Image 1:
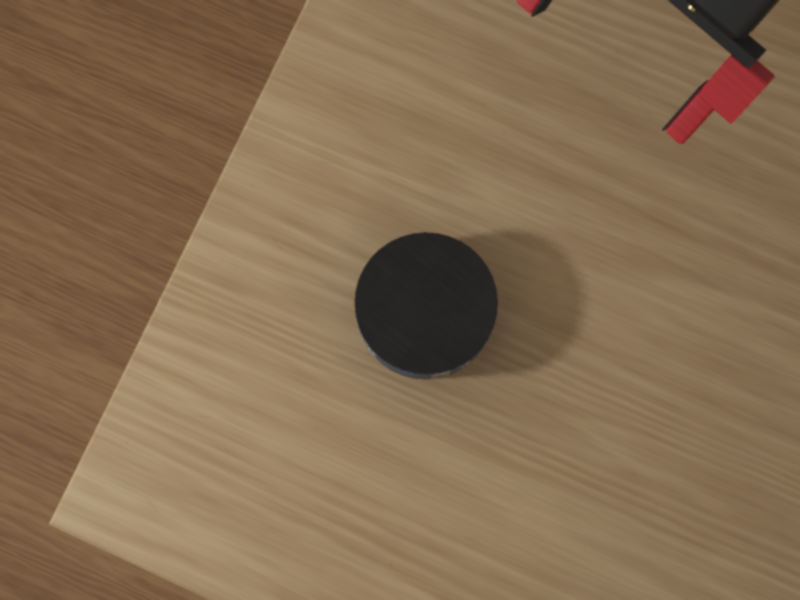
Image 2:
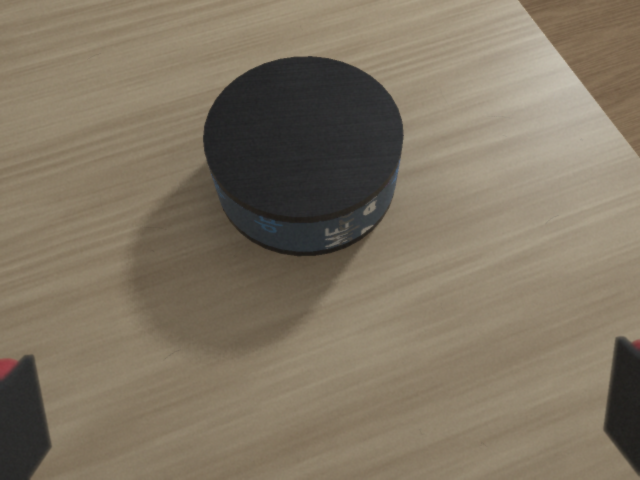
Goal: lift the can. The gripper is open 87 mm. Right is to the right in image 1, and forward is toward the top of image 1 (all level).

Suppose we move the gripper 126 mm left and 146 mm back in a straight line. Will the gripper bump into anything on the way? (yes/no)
no
